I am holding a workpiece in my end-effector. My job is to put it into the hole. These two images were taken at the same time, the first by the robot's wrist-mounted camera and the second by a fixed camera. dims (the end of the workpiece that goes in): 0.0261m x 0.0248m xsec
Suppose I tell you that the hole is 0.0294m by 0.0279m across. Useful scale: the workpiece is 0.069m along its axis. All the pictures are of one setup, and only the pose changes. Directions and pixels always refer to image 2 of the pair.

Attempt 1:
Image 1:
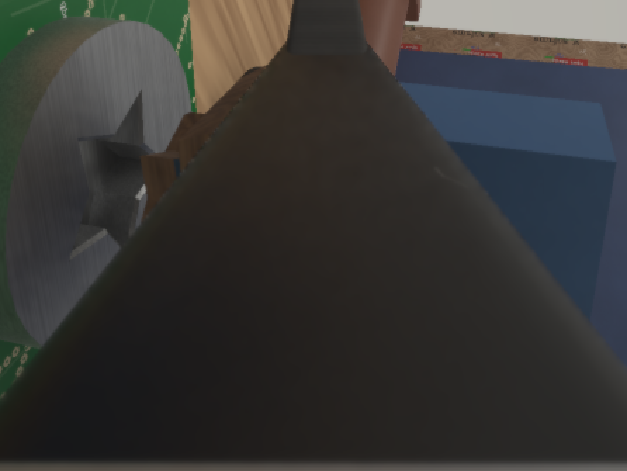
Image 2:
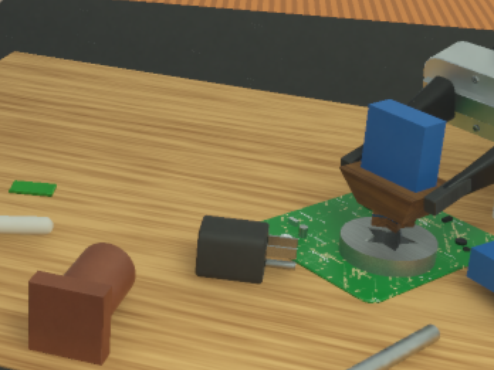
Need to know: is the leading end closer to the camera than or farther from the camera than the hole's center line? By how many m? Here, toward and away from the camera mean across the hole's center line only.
0.0000 m
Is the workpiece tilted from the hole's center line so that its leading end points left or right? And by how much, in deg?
0 deg
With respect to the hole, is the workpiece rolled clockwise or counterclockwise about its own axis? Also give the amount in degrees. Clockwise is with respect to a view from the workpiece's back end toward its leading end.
0 deg
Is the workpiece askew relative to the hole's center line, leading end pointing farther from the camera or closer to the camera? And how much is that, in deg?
0 deg
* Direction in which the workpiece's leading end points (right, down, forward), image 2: [-0.07, 0.93, 0.37]
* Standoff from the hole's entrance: 0.0094 m

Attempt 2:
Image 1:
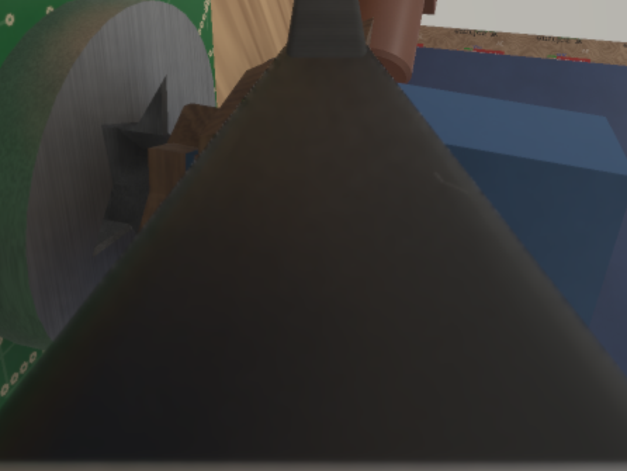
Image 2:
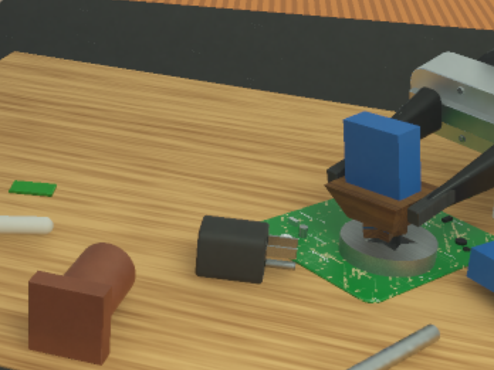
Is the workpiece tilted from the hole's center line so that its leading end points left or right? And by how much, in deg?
8 deg right
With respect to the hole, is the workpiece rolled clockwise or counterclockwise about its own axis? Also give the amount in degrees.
0 deg
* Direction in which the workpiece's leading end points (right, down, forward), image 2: [0.08, 0.93, 0.35]
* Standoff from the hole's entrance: 0.0025 m

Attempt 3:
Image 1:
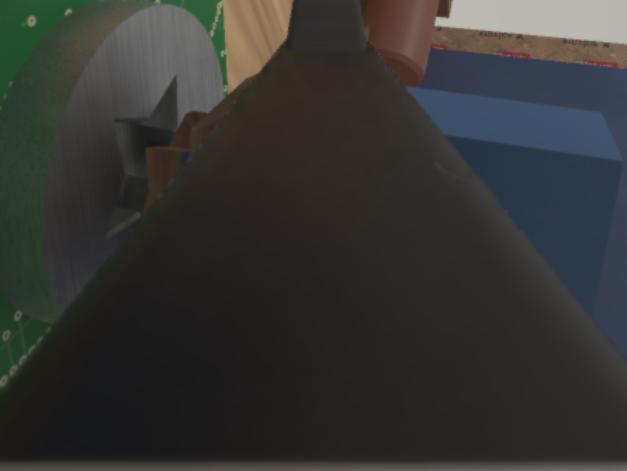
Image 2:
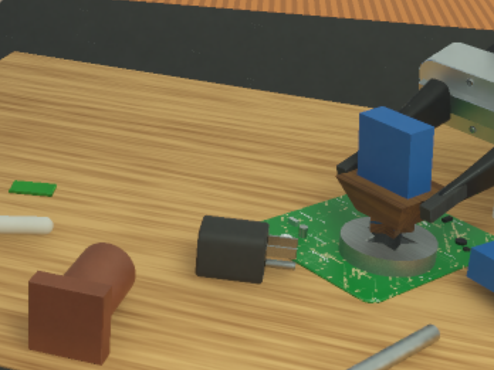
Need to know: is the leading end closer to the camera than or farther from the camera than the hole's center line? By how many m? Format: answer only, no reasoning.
0.0035 m farther
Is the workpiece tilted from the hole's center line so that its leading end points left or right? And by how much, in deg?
5 deg right
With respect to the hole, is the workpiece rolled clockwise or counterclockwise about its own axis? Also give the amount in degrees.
5 deg clockwise
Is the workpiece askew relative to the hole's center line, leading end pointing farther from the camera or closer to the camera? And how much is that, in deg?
2 deg farther
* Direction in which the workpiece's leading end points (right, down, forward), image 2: [0.02, 0.92, 0.38]
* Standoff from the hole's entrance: 0.0041 m

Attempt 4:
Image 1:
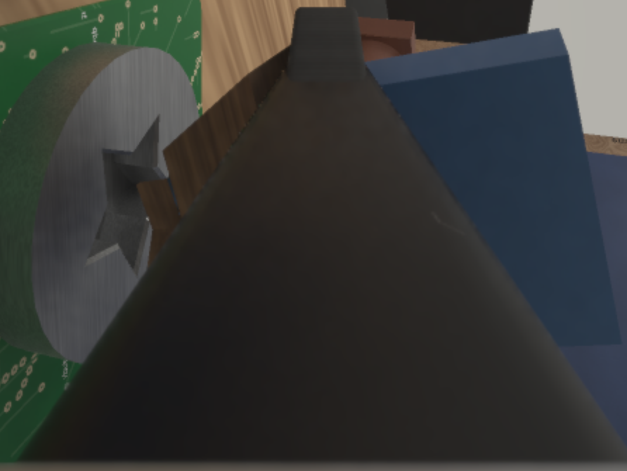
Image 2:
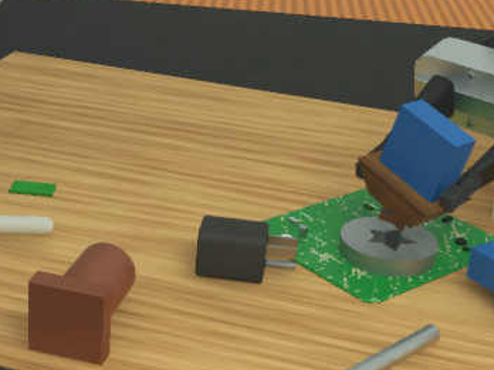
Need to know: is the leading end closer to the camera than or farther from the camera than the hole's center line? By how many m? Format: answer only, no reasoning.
0.0045 m farther
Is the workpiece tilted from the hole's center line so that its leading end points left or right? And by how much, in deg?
12 deg left
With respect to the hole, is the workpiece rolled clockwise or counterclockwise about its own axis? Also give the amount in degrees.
1 deg counterclockwise
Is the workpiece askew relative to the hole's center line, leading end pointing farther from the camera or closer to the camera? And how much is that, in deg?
10 deg farther
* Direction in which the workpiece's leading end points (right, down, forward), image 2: [-0.24, 0.81, 0.54]
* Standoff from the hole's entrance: 0.0112 m

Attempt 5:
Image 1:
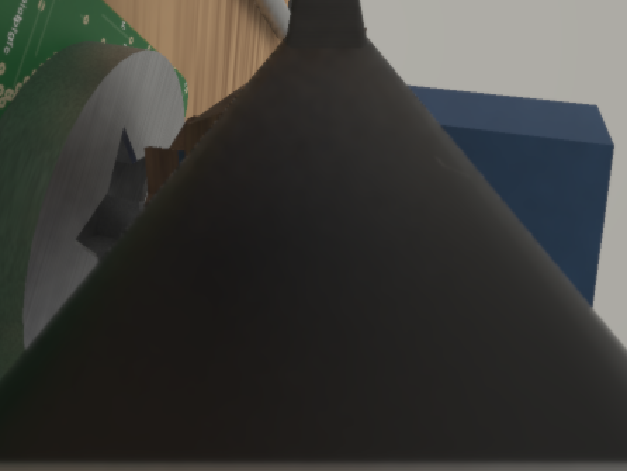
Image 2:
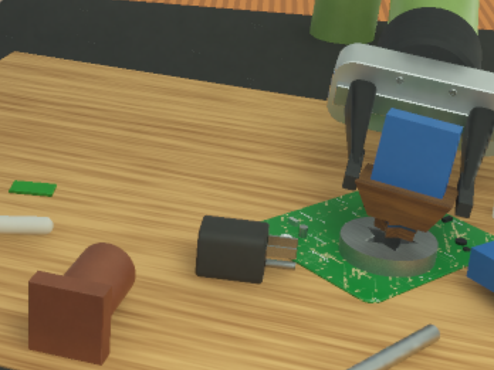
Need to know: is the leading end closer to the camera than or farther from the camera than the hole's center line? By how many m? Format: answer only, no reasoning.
0.0045 m closer
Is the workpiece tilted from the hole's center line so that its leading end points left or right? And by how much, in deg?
6 deg left
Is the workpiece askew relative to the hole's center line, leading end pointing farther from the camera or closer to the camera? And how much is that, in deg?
5 deg closer
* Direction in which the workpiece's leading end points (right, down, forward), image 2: [-0.18, 0.94, 0.30]
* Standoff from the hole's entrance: 0.0063 m

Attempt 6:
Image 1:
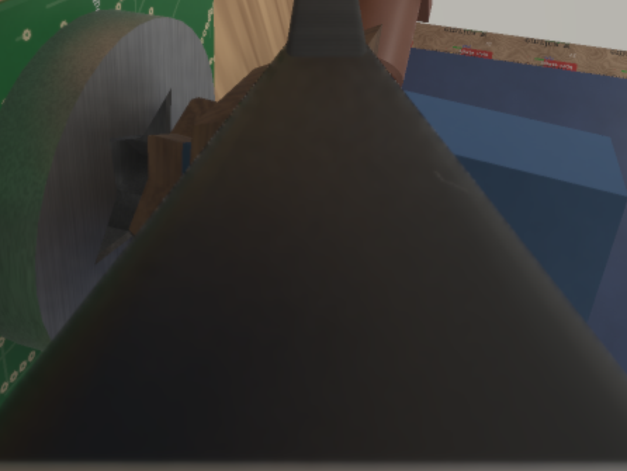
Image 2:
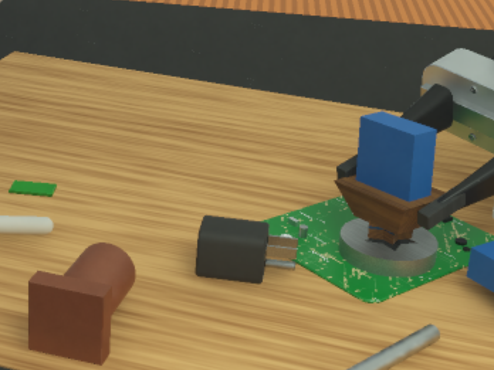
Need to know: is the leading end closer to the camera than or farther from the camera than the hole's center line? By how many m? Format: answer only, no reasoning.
0.0028 m closer
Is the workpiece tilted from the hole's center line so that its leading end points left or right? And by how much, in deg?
3 deg right
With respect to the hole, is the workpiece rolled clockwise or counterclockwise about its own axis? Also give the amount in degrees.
2 deg clockwise
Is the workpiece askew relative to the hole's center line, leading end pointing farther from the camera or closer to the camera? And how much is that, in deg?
3 deg closer
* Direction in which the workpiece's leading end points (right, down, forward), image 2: [-0.02, 0.95, 0.32]
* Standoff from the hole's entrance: 0.0028 m
